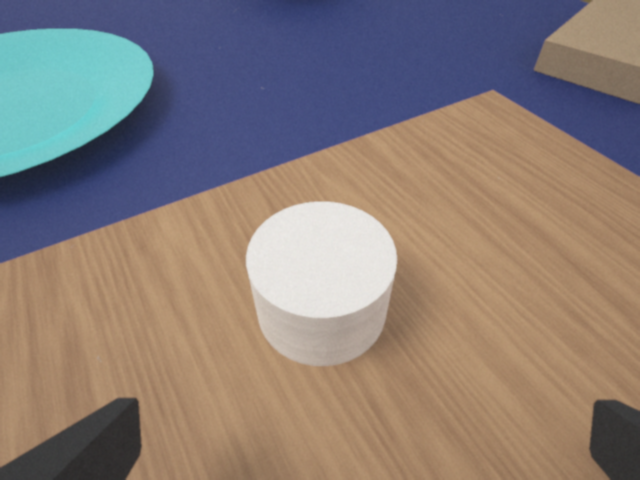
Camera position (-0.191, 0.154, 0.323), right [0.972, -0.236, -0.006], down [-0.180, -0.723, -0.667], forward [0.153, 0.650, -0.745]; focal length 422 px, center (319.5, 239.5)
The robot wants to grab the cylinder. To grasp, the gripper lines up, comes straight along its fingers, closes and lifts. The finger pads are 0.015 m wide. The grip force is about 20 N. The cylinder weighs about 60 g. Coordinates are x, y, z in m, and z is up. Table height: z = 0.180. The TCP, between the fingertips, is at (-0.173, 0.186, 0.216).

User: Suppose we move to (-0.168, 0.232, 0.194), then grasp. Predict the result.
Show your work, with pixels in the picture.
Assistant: Open fingertips: (181, 312) and (490, 313)
Their height above the table: 0.014 m
Way in: clear.
The fingers overlap it by 0.022 m from their tips.
Width at the pads: 0.046 m
Once gripped, the pads press on it about 20° from head-on.
Weight: about 60 g
Center of mass: (321, 281)
The pads can hold that.
Answer: It's held firmly, and lifts cleanly.
